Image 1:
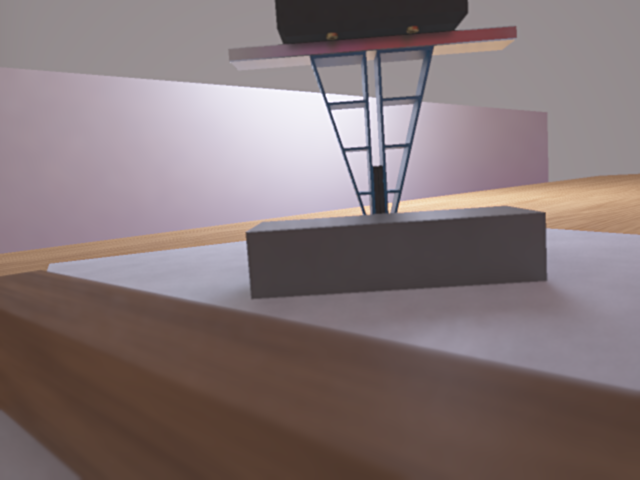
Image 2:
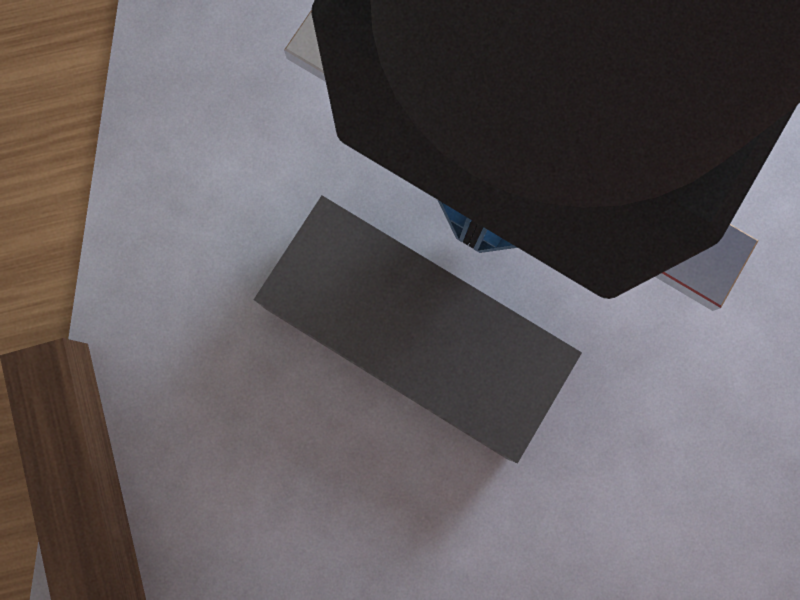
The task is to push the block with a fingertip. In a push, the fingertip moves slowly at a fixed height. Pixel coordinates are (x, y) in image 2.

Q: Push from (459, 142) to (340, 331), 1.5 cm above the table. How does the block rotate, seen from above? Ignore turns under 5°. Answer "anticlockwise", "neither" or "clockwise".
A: anticlockwise
